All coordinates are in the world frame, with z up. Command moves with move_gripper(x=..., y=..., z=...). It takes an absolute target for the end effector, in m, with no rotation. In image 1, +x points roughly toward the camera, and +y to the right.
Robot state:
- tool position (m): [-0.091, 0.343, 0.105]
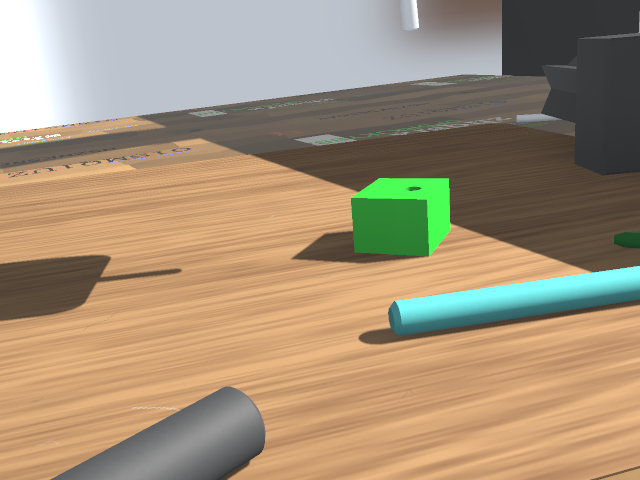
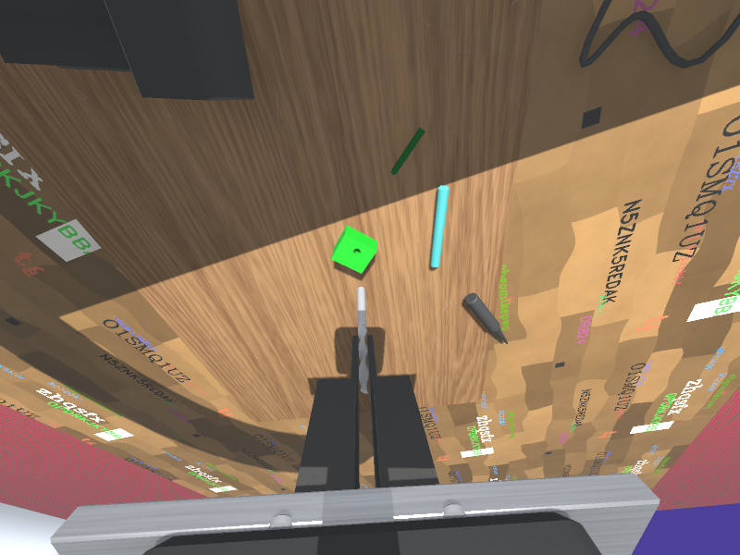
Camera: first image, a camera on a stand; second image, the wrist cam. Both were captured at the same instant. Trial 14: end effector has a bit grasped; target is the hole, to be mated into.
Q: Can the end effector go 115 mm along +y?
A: move_gripper(x=-0.091, y=0.458, z=0.105)
